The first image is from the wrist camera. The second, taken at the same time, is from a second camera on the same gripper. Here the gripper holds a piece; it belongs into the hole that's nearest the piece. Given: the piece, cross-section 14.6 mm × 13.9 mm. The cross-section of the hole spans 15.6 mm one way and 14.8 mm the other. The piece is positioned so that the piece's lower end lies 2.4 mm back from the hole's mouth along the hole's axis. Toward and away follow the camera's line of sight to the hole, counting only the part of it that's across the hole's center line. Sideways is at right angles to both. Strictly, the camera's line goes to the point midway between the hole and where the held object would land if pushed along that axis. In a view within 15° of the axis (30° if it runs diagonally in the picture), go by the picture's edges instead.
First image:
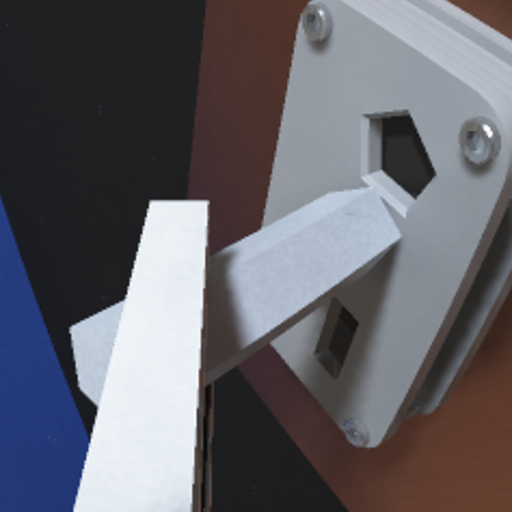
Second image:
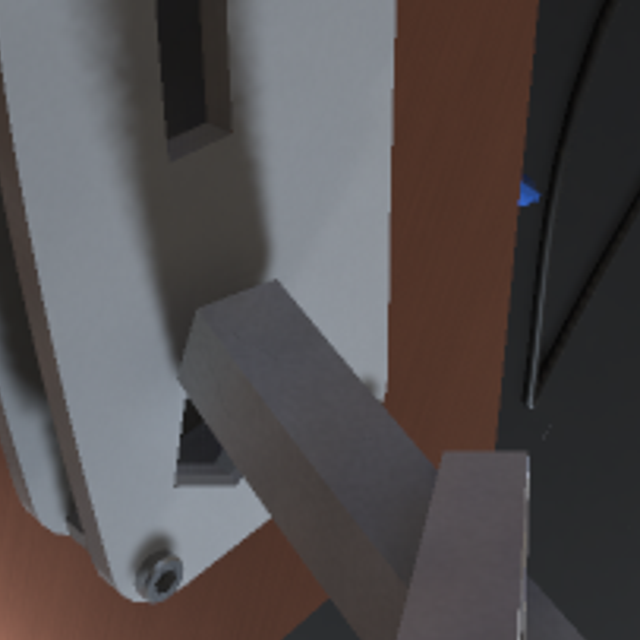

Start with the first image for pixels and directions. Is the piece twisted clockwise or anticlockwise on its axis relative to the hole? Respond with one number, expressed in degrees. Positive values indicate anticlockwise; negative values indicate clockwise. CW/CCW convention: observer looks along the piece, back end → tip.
+2

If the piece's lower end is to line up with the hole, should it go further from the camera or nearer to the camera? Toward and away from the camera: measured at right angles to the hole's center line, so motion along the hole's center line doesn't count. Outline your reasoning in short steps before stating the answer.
The first image: tip at [360, 225], hole at [393, 160]
The second image: tip at [238, 338], hole at [229, 426]
Let g be the gap along the axis, d the offset away from the first image's camera, and s the offset downward in the first image
s ≈ 7.9 mm
In the first image it looks 8.6 mm out along the axis: 0.75 g + 0.66 d - 0.03 s = 8.6
In the second image it looks -8.1 mm across the axis (down is positive): -0.96 d + 0.27 s = -8.1
Solving: g = 2.4 mm, d = 10.7 mm
Answer: nearer

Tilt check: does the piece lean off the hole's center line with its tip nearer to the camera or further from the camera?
further

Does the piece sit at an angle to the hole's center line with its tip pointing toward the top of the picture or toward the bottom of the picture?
up

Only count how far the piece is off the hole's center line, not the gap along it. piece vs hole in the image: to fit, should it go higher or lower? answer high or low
high

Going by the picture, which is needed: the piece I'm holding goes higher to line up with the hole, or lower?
higher
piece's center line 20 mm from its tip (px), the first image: [288, 272]
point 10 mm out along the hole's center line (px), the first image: [344, 177]
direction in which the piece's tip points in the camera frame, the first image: [0.68, -0.23, 0.69]
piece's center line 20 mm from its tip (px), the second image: [340, 472]
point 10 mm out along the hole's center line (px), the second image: [292, 468]
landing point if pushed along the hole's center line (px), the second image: [222, 328]
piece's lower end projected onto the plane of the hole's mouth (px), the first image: [371, 221]

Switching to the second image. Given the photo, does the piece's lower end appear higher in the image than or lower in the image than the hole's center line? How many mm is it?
8.6 mm higher

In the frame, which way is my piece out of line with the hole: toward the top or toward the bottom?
top

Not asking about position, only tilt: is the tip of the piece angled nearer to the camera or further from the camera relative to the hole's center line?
further
